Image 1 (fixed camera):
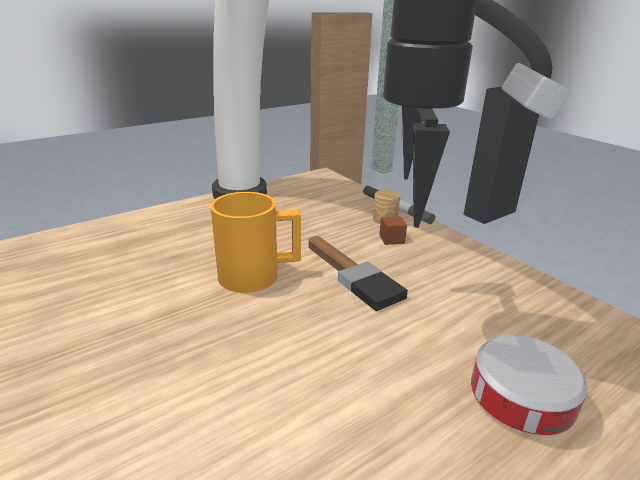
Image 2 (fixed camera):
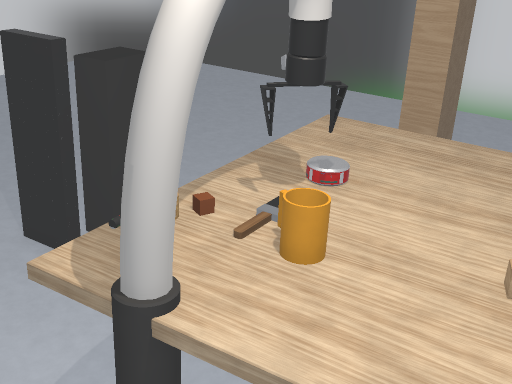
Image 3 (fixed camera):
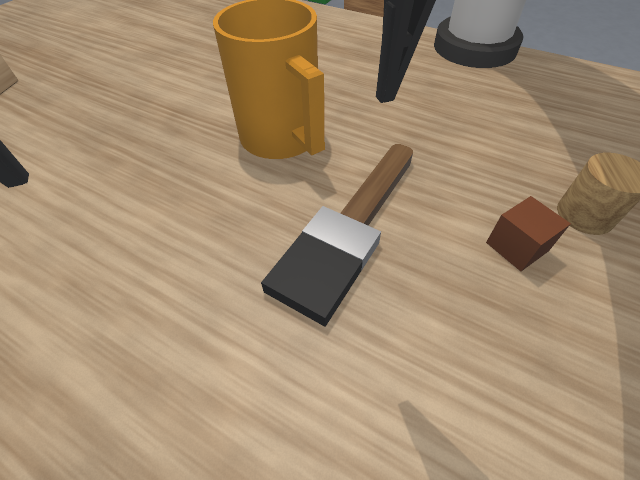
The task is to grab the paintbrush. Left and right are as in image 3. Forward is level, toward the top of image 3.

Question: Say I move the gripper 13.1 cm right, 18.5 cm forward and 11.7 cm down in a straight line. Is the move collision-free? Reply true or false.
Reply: true
